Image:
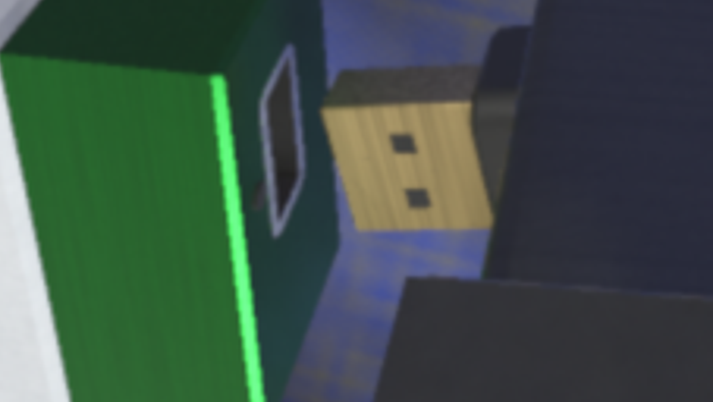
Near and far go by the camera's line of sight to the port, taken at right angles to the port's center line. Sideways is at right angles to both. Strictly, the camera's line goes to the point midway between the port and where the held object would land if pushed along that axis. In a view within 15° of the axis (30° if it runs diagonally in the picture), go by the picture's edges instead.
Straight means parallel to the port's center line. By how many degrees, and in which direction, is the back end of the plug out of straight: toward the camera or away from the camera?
7.8°, toward the camera
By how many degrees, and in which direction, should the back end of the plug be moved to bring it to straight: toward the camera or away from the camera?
7.8°, away from the camera
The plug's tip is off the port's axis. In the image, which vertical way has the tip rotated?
Down
